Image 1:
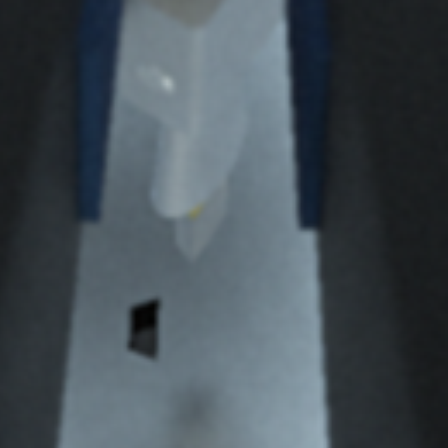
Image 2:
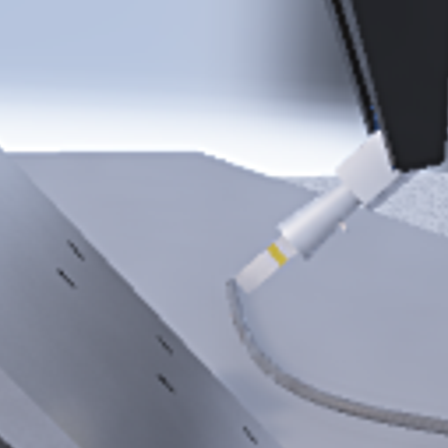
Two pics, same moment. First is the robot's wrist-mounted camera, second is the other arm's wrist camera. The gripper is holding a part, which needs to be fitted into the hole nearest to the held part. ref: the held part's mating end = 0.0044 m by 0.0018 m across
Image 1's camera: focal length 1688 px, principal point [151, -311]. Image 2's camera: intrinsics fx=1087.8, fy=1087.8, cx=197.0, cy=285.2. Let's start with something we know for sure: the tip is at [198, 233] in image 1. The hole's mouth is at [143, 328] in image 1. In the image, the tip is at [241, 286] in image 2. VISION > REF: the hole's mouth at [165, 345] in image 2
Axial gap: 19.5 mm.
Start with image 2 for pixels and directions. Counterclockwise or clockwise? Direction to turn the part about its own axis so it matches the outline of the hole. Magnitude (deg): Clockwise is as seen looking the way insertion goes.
31 degrees counterclockwise
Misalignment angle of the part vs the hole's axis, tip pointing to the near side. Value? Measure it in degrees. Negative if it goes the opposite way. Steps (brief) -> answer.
If it were straight, the part would be seen about 83° from end-on
It's seen about 83° from end-on
Its tail end leans 83 - 83 = 0°
Answer: 0
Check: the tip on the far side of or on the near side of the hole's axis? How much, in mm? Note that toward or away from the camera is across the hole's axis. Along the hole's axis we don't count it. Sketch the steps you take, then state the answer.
Image 2: tip at [241, 286], hole at [165, 345]
Image 1: tip at [198, 233], hole at [143, 328]
Let g be the gap along the axis, d the offset away from image 2's camera, and s the offset downward in image 2
s ≈ 1.0 mm
In image 2 it looks 18.3 mm out along the axis: 0.98 g + 0.2 d = 18.3
In image 1 it looks 4.1 mm across the axis (right is positive): -0.94 d + 0.34 s = 4.1
Solving: g = 19.5 mm, d = -4.0 mm
Answer: 4.0 mm to the near side
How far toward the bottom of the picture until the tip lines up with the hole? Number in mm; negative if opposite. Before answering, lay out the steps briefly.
Tip at [241, 286], hole at [165, 345]
Gap along the axis ≈ 19.5 mm
Pushed straight in, it lands at [165, 351]
Its miss has a component of 5.2 px toward the bottom of the picture
Scale that way ≈ 5.13 px/mm
Offset = 5.2 / 5.13 = 1.0 mm
Answer: -1.0
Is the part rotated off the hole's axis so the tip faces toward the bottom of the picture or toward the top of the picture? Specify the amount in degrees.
1 degree down
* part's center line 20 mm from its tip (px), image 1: [201, 106]
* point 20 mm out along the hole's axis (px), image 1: [139, 228]
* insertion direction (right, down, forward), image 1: [0.01, 0.64, 0.77]
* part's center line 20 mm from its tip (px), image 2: [321, 217]
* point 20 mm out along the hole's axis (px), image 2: [242, 279]
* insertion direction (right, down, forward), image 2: [-0.75, 0.64, 0.14]
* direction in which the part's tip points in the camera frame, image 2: [-0.75, 0.65, 0.15]
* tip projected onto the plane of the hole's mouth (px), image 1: [195, 330]
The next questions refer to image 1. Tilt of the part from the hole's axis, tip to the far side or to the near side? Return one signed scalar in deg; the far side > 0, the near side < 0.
1
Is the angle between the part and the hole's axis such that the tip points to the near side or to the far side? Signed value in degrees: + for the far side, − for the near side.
1
